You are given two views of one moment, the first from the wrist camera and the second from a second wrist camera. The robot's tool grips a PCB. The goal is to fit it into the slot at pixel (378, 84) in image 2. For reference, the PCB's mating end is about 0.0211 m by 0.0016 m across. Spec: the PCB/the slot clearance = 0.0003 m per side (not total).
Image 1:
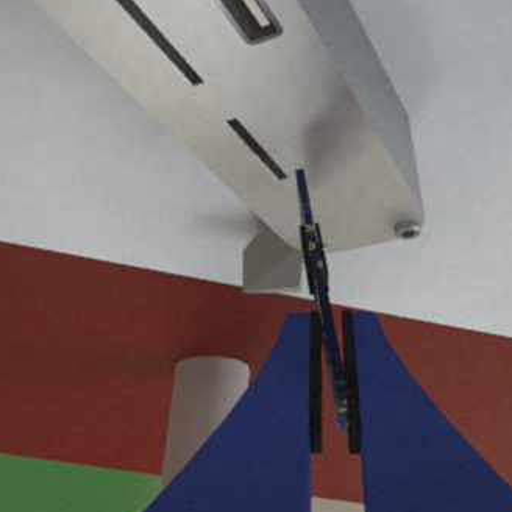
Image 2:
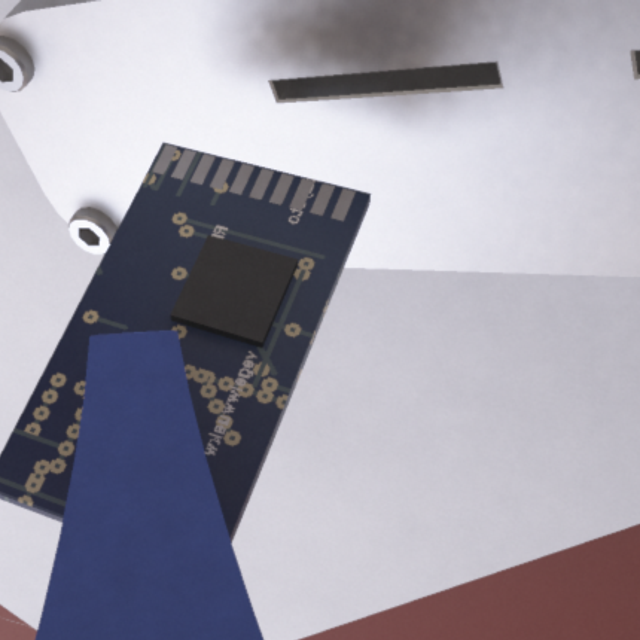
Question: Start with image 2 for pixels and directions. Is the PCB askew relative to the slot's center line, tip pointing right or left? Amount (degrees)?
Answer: Left, 6°
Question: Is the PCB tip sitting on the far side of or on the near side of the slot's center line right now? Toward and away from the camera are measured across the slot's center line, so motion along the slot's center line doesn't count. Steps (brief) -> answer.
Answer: Image 2: tip at (264, 170), slot at (378, 84)
Image 1: tip at (302, 200), slot at (258, 151)
Let g be the gap along the axis, d the offset away from image 2's camera, and s the offset to the right in image 2
s ≈ -4.9 mm
In image 2 it looks 12.1 mm out along the axis: 0.65 g + 0.76 d + 0.03 s = 12.1
In image 1 it looks 9.3 mm across the axis (right is positive): 0.98 d + 0.2 s = 9.3
Solving: g = 6.6 mm, d = 10.5 mm
=> Far side
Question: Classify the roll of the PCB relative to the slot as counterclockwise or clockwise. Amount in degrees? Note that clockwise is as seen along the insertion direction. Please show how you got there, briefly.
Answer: Across its tip, its midline runs from (164, 145) to (371, 197)
Matched to the slot, that would run from (174, 173) to (365, 168)
So it's rolled about 22° clockwise
=> Clockwise, 22°
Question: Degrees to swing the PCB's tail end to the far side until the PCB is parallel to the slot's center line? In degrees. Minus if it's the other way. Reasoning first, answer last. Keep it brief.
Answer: If it were straight, the PCB would be seen about 47° from end-on
It's seen about 54° from end-on
Its tail end leans 54 - 47 = 7° to the far side, so its tip points to the near side
=> -7
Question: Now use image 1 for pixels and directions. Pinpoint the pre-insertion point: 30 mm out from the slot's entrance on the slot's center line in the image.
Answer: (251, 299)
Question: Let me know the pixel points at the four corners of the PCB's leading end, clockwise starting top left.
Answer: (294, 169), (303, 167), (308, 228), (301, 229)
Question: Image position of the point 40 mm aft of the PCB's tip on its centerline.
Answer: (342, 413)
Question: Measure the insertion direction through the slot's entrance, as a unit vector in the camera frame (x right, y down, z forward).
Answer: [0.01, -0.78, 0.63]
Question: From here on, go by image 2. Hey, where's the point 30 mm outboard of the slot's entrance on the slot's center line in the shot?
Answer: (245, 309)
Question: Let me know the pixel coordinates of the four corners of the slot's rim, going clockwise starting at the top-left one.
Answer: (270, 82), (495, 63), (500, 86), (277, 101)
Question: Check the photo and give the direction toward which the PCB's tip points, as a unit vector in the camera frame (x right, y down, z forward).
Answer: [0.41, -0.81, 0.41]
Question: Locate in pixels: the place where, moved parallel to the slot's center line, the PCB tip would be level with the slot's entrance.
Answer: (290, 129)
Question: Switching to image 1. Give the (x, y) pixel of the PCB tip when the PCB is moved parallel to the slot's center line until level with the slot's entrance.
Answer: (302, 173)
